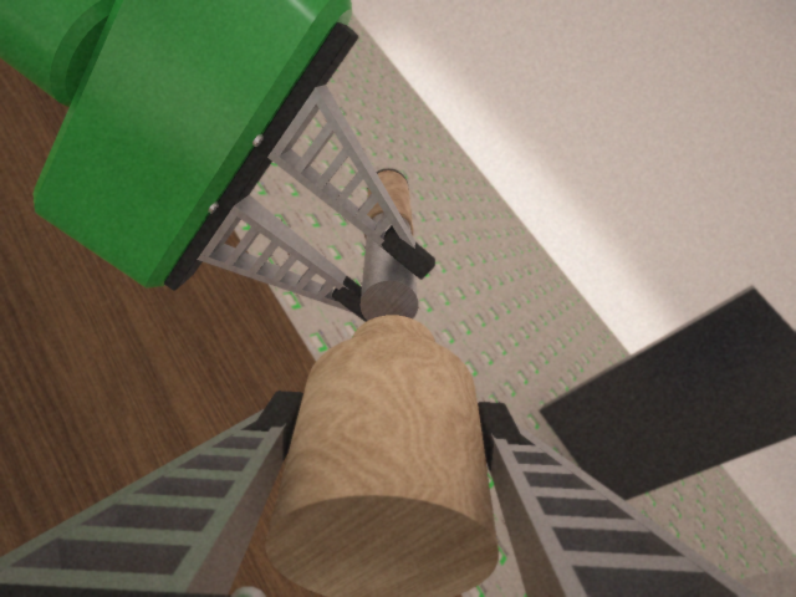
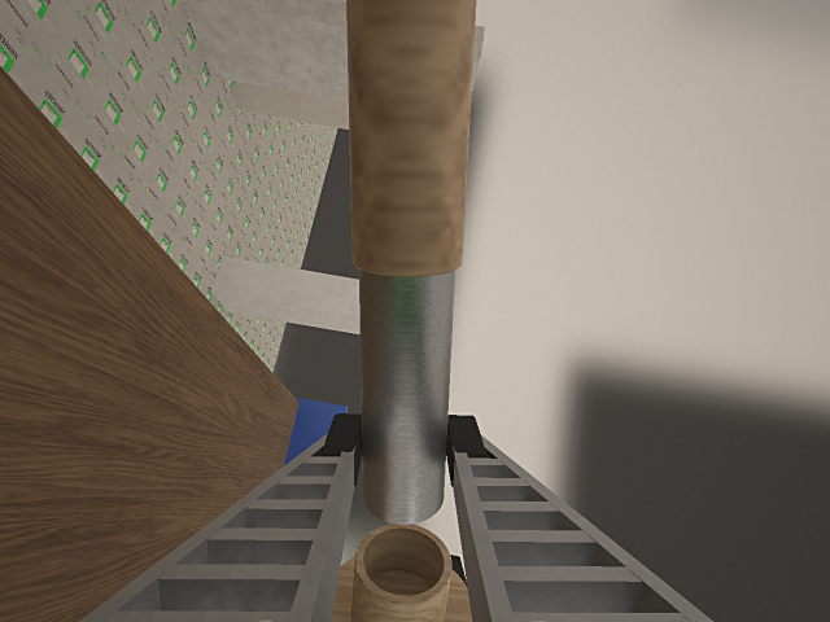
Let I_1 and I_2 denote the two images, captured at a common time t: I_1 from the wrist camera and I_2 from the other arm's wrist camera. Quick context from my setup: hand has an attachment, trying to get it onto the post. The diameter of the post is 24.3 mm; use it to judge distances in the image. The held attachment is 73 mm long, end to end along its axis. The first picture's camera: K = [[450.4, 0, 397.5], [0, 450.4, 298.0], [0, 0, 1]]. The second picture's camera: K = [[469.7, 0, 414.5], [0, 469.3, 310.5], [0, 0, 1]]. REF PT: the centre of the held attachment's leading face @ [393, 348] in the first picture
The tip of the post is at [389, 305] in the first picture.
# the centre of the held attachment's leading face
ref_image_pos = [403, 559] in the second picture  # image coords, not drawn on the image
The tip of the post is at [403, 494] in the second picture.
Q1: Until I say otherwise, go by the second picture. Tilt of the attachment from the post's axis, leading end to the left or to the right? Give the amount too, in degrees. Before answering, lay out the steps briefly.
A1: Leading end at [403, 559]
20 mm back along its center line: [398, 604]
If it were straight, that would be at [403, 604]
The difference has a component of 4.4 px to the left
At about 2.97 px/mm, that's 4.4 / 2.97 = 1.5 mm
Its back end leans asin(1.5 / 20) = 4° that way, so its leading end points to the right
Answer: right, 4 degrees
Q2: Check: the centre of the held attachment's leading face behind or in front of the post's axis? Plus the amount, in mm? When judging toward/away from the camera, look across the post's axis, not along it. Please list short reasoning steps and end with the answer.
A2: The second picture: leading end at [403, 559], post at [403, 494]
The first picture: leading end at [393, 348], post at [389, 305]
Let g be the gap along the axis, d the offset away from the second picture's camera, and s the offset to the right in the second picture
s ≈ 0.4 mm
In the second picture it looks 19.6 mm out along the axis: 0.76 g - 0.65 d = 19.6
In the first picture it looks 15.6 mm out along the axis: 0.56 g + 0.53 d - 0.63 s = 15.6
Solving: g = 27.0 mm, d = 1.4 mm
Answer: behind, 1.4 mm
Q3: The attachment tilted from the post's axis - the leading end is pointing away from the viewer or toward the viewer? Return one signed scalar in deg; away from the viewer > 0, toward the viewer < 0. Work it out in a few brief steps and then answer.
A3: Leading end at [403, 559]
20 mm back along its center line: [398, 604]
If it were straight, that would be at [403, 604]
The difference has a component of 0.2 px toward the viewer
At about 2.73 px/mm, that's 0.2 / 2.73 = 0.1 mm
Its back end leans asin(0.1 / 20) = 0° that way
Answer: 0
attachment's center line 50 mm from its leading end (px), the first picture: [386, 471]
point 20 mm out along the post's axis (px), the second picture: [402, 545]
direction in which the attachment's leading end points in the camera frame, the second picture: [0.09, -0.94, -0.33]
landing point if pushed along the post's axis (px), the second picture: [405, 490]
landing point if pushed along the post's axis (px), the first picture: [392, 306]
